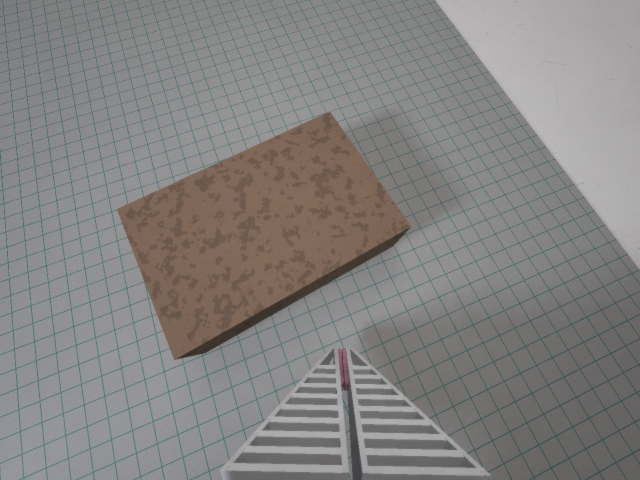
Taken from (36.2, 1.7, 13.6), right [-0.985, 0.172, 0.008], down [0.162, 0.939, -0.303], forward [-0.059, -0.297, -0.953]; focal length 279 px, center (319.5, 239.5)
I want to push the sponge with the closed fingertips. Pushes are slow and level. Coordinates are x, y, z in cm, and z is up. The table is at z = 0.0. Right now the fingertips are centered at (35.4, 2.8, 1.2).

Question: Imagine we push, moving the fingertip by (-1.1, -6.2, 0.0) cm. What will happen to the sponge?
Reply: It slides, and turns counterclockwise by about 25° (seen from above).
